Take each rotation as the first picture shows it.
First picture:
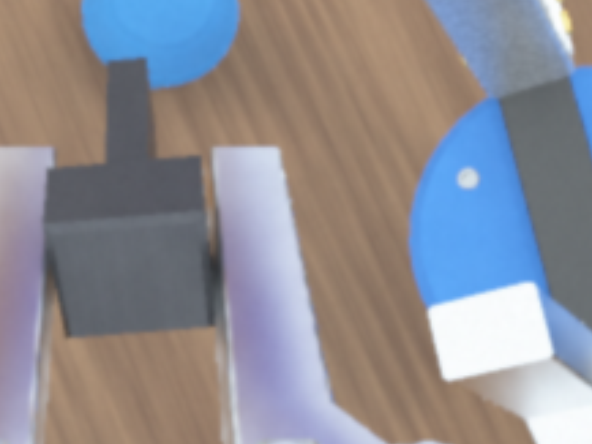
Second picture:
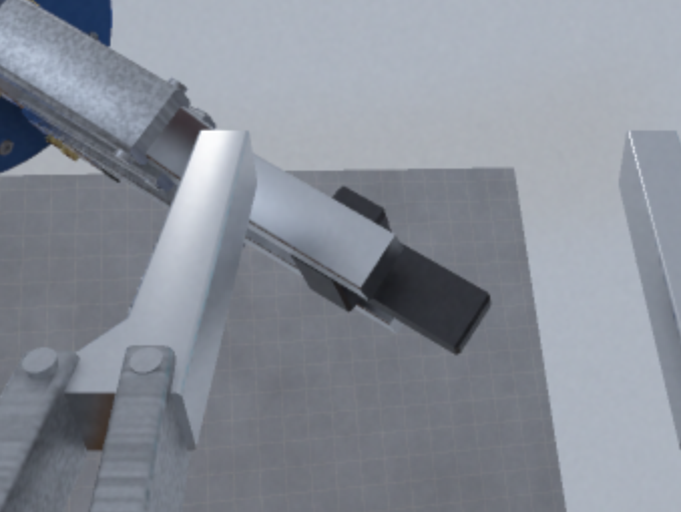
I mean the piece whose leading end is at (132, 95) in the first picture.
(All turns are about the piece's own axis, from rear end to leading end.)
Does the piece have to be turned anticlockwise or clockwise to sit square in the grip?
Clockwise

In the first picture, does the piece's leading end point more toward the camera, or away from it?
Away
